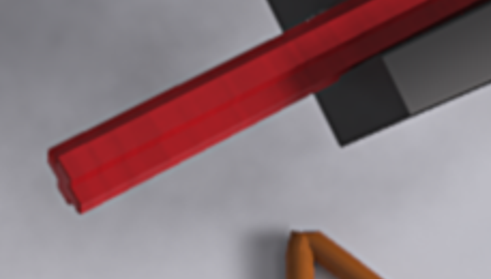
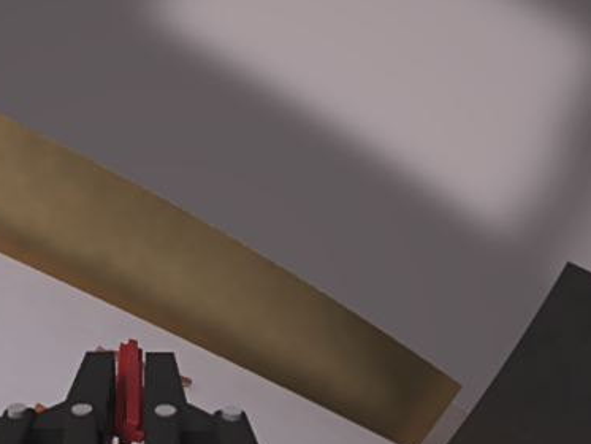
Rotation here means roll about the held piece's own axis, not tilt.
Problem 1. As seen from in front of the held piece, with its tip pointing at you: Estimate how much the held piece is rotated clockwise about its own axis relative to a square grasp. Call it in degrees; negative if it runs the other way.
-17
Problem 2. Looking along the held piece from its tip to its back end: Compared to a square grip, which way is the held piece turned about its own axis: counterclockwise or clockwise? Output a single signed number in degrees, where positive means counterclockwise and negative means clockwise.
17
